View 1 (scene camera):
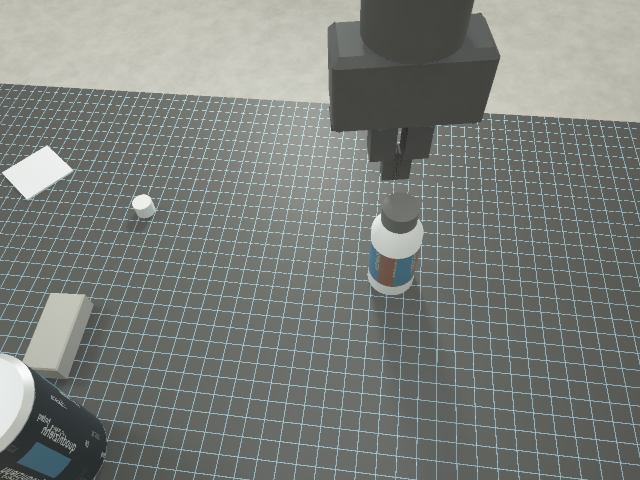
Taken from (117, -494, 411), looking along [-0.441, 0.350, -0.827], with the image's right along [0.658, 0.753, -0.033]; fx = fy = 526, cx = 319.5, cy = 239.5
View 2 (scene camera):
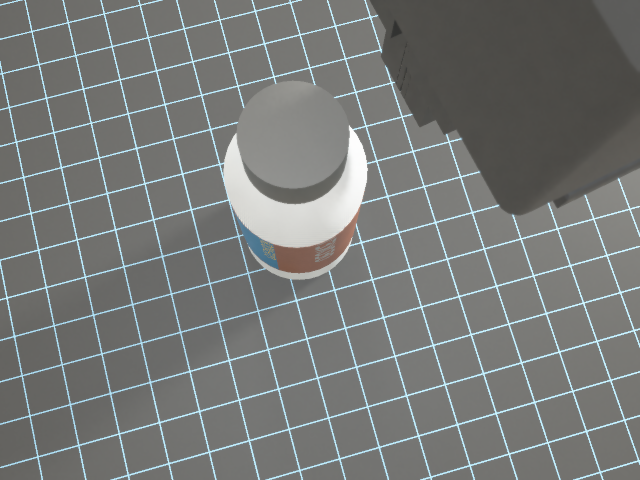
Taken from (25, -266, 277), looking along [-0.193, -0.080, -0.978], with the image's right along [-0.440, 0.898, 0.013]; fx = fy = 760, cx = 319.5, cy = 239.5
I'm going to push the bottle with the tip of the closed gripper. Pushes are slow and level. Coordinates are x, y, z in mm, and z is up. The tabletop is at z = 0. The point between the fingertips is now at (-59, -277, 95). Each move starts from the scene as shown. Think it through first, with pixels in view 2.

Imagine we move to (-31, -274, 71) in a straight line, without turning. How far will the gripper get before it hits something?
Path of the gripper's tip: (417, 84) to (374, 204)
Height above the table: 95 mm to 71 mm
After 25 mm, a finger hits the bottle at (345, 115).
Answer: About 25 mm

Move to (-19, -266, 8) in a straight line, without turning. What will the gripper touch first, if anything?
Path of the gripper's tip: (417, 84) to (363, 289)
Height above the table: 95 mm to 8 mm
After 34 mm, a finger hits the bottle at (362, 145).
Answer: The bottle
